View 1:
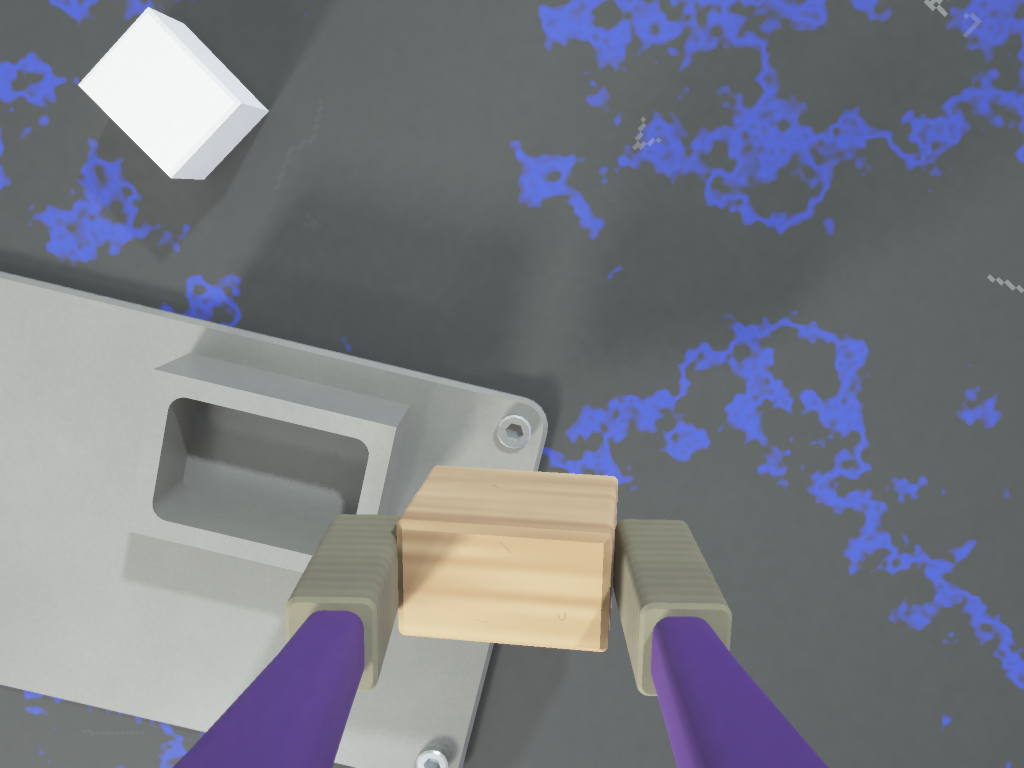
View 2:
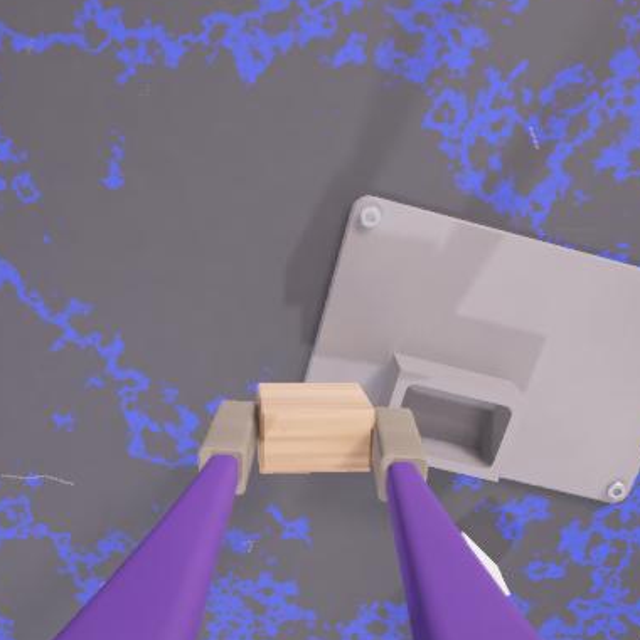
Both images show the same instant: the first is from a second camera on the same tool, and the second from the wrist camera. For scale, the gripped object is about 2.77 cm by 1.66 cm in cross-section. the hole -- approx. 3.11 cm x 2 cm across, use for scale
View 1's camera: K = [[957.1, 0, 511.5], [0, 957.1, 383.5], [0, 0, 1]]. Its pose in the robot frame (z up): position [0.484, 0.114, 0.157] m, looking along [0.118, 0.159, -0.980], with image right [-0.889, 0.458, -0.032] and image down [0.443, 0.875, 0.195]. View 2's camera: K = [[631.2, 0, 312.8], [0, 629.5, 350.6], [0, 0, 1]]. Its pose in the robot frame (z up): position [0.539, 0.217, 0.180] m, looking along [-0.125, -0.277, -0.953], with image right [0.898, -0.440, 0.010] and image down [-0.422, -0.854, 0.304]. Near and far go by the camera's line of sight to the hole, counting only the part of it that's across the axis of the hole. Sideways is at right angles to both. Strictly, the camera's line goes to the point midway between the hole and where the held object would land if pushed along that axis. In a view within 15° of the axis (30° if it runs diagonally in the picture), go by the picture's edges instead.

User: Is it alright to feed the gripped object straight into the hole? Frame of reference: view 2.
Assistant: No. Swing the gripped object's back end 7° left, pivoting on its leading end. Twist it 12° clockwise, as seen from its back end. Move the gripped object 37 mm right and 17 mm away from the camera. Then guide it straight in.
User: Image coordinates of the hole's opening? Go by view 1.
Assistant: (259, 480)
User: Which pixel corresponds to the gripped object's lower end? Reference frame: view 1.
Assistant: (523, 520)
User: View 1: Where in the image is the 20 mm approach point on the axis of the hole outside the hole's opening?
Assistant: (215, 524)
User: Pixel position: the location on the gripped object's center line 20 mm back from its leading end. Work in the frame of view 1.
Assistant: (504, 579)
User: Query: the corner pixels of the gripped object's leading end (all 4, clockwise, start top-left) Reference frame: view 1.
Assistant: (439, 469), (612, 479), (608, 571), (440, 559)
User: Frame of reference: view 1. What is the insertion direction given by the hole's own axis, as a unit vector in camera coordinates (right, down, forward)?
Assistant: [0.03, -0.19, 0.98]
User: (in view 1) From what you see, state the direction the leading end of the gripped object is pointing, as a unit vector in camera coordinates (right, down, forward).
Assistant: [0.14, -0.25, 0.96]
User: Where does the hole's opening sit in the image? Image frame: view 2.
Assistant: (450, 427)
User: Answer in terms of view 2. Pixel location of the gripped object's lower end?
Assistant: (307, 410)
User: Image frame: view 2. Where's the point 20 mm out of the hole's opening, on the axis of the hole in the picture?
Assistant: (467, 460)
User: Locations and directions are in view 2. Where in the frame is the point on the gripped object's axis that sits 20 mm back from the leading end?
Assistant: (316, 438)
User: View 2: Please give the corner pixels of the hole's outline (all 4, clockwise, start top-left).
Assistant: (408, 382), (514, 408), (490, 470), (387, 446)
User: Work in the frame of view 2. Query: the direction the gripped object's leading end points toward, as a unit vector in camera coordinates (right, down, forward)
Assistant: [-0.12, -0.25, 0.96]
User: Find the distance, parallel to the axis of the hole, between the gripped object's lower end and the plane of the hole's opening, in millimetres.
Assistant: 2 mm
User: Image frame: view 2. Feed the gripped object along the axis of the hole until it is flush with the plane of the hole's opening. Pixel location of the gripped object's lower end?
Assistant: (307, 407)
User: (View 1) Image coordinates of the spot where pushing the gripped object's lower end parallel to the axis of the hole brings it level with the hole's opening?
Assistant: (524, 516)
